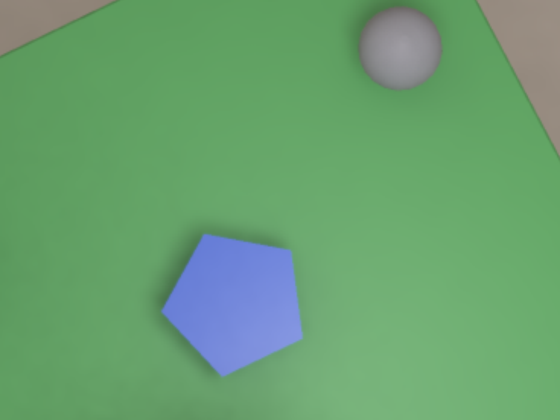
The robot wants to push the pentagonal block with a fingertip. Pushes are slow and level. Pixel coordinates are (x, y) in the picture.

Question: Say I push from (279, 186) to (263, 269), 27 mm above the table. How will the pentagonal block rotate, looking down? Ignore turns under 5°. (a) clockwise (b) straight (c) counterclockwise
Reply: a
